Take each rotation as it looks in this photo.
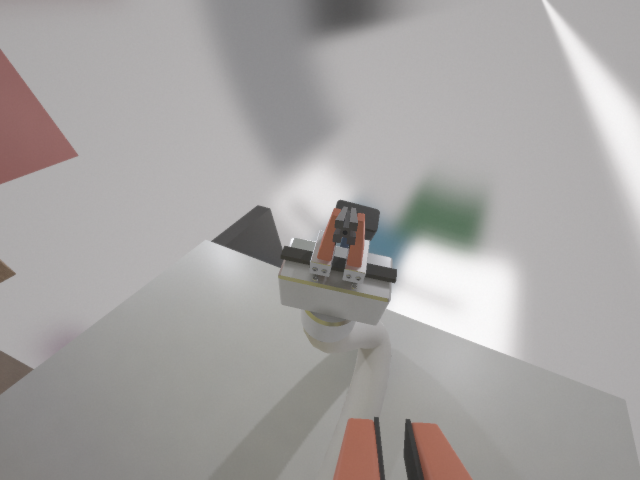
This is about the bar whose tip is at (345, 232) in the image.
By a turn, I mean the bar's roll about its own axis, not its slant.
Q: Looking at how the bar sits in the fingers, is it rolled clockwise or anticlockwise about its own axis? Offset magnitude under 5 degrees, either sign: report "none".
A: none
